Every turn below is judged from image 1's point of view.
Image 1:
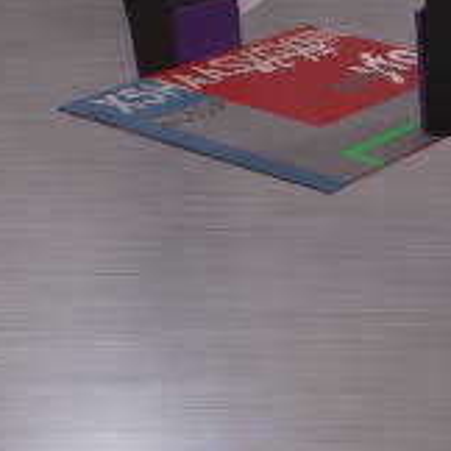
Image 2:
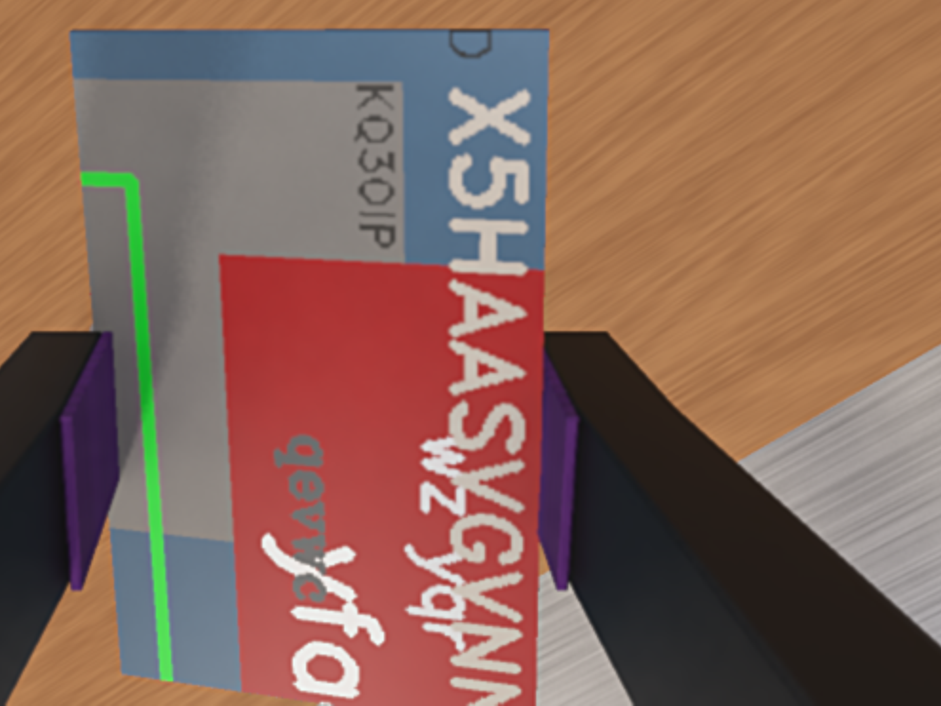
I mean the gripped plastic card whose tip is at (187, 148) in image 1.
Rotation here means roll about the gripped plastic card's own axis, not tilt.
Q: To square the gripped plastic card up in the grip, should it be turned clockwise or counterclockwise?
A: counterclockwise
